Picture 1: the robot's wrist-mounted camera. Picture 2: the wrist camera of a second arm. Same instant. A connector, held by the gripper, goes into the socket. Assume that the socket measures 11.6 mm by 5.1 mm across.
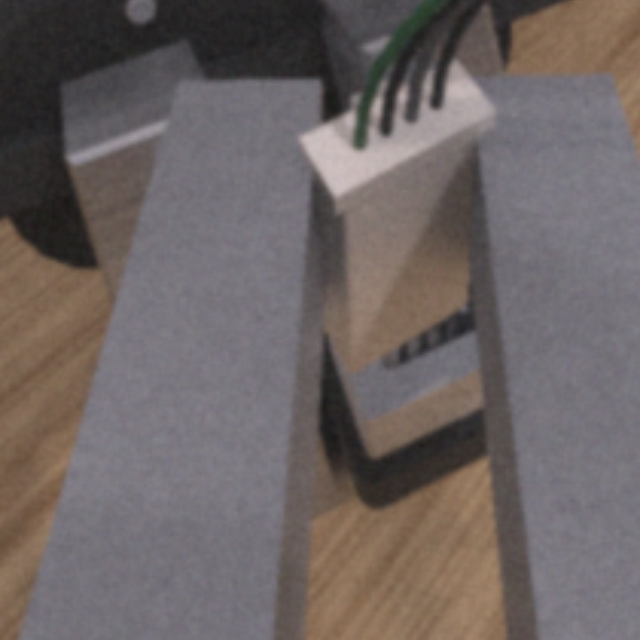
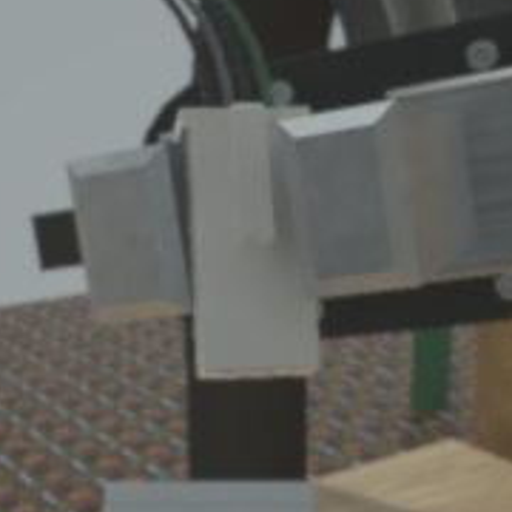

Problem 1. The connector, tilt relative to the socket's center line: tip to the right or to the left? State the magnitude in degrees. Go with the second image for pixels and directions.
right, 3 deg
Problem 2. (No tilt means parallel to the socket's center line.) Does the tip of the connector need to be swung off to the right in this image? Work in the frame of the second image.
No.
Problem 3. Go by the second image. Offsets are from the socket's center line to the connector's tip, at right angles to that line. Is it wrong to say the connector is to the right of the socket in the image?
No
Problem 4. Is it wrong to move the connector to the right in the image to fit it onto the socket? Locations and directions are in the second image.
Yes
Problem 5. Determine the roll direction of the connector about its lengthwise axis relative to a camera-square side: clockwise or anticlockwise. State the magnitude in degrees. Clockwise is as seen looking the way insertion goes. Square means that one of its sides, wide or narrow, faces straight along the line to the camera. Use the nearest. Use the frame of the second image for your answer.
anticlockwise, 11 deg
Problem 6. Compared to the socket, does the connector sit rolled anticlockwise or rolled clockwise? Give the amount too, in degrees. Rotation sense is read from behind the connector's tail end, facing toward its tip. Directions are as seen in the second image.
anticlockwise, 8 deg
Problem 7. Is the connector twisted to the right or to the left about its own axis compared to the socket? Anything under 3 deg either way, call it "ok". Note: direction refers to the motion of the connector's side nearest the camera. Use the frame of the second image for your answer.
right
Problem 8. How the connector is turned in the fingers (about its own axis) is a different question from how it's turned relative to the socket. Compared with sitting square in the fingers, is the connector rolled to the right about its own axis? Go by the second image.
yes
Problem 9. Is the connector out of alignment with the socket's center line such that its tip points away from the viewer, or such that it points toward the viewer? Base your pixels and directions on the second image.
away
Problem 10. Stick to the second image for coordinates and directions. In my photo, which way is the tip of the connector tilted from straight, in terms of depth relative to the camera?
Away from the camera
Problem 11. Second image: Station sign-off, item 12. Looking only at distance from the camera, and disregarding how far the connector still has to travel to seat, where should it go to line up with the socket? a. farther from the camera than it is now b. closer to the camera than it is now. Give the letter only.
b
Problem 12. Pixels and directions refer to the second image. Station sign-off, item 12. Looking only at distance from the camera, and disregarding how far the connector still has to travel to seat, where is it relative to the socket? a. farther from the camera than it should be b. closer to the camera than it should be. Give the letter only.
a
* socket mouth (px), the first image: [433, 315]
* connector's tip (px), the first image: [396, 315]
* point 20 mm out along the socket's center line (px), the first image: [437, 218]
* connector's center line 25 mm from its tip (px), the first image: [398, 127]
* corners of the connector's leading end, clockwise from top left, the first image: [323, 326], [439, 258], [469, 304], [350, 377]
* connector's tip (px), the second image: [258, 373]
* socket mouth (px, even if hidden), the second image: [210, 490]
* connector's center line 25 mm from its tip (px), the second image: [241, 120]
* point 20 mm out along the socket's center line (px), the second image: [210, 275]
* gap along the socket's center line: 11.1 mm
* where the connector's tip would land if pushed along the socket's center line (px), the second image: [260, 493]
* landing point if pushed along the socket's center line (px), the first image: [397, 363]
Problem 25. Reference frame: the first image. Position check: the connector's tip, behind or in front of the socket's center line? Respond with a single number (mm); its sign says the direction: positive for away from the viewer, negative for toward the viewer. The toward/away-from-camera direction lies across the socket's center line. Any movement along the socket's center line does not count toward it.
-4.0
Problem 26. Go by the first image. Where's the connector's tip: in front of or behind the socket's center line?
in front
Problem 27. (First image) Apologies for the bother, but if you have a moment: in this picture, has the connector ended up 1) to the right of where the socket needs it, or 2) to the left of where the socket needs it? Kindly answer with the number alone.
2
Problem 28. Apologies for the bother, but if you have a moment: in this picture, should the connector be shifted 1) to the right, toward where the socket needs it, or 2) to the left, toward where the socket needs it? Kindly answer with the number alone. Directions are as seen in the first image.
1
